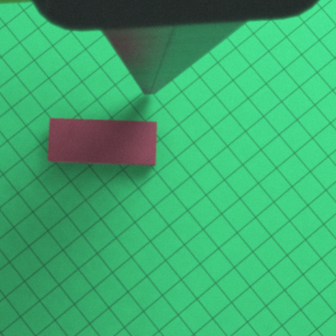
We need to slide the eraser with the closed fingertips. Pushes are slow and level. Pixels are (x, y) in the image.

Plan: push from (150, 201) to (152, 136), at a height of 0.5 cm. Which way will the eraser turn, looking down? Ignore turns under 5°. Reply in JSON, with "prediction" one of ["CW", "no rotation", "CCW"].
{"prediction": "CCW"}

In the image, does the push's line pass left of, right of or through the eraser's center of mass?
Right of it

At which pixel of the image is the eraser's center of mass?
(103, 142)

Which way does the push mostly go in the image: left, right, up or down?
up
